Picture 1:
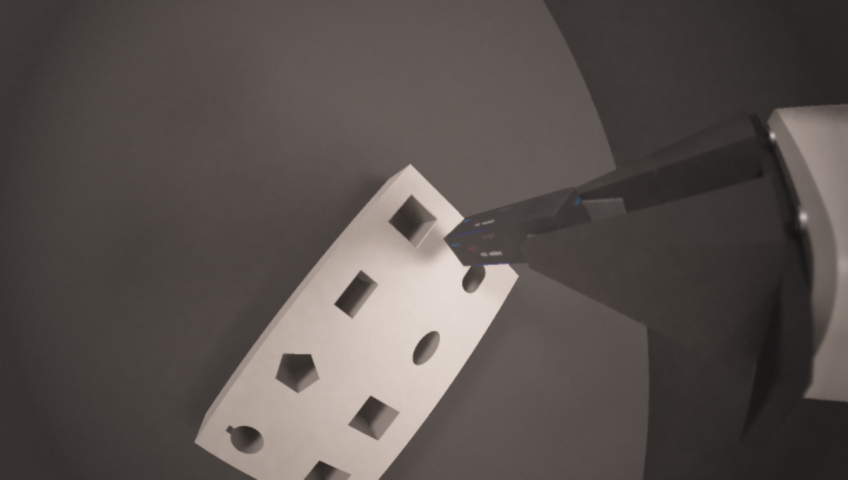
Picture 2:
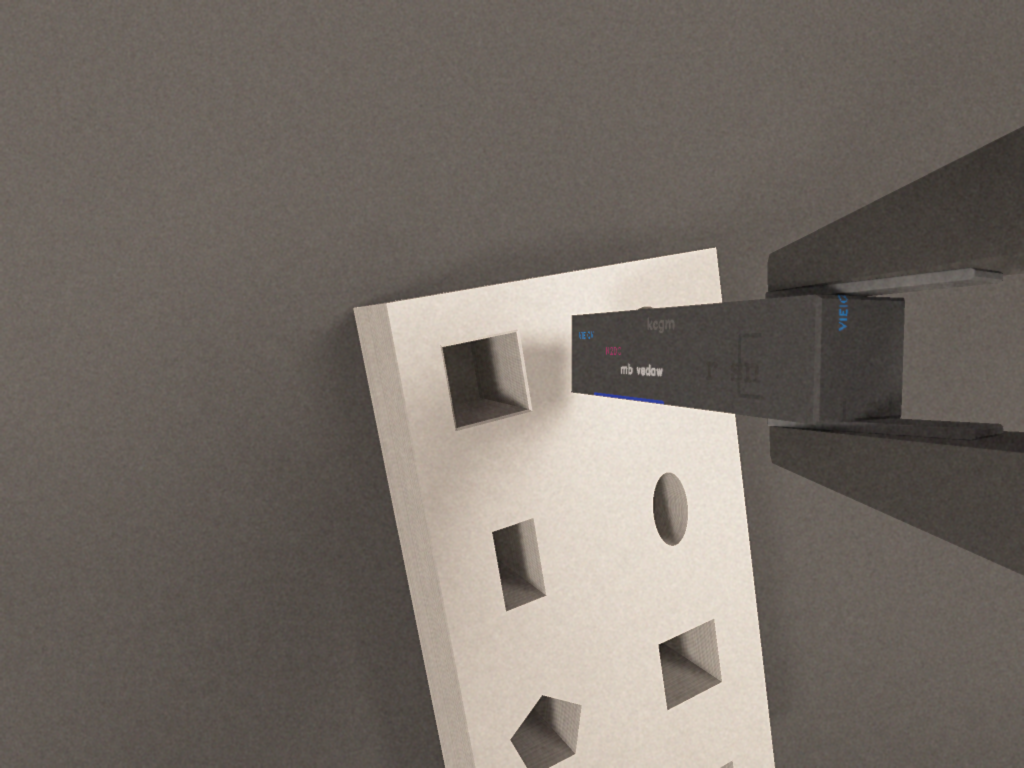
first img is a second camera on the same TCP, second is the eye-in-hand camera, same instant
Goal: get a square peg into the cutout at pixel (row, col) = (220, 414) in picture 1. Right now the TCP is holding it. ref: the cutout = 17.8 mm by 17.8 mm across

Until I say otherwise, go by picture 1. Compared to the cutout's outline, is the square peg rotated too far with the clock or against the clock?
with
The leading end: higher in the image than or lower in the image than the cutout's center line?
Lower
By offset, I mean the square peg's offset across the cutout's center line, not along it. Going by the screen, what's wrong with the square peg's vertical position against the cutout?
It's low
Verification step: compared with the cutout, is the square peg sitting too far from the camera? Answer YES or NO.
YES
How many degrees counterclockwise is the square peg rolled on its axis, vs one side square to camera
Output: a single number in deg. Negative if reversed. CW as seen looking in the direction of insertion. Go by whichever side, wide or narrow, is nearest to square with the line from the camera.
30
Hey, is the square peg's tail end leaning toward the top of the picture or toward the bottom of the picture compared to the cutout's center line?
Up
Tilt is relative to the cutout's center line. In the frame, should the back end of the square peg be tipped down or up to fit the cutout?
down
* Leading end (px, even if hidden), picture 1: (464, 241)
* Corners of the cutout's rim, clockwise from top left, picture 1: (412, 194), (437, 219), (416, 247), (389, 221)
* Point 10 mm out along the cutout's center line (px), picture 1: (423, 217)
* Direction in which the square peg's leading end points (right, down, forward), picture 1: [-0.44, 0.10, 0.89]
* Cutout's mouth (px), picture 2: (488, 379)
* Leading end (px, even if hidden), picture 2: (603, 353)
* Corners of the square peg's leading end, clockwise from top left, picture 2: (572, 317), (633, 318), (632, 387), (572, 389)
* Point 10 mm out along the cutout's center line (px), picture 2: (507, 382)
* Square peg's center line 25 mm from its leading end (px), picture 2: (679, 355)
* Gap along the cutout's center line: 17 mm
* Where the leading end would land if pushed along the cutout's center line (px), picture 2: (562, 351)
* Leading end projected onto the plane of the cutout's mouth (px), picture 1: (445, 243)
